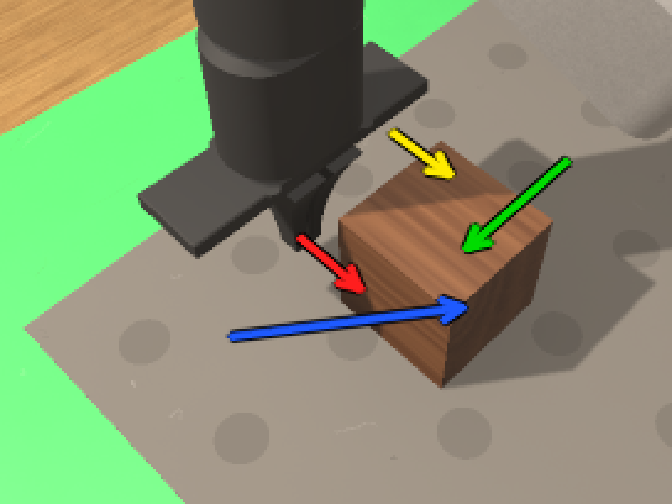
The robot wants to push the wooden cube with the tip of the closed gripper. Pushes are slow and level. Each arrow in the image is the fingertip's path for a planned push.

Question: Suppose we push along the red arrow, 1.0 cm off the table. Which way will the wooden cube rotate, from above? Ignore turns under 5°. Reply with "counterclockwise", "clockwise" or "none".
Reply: counterclockwise
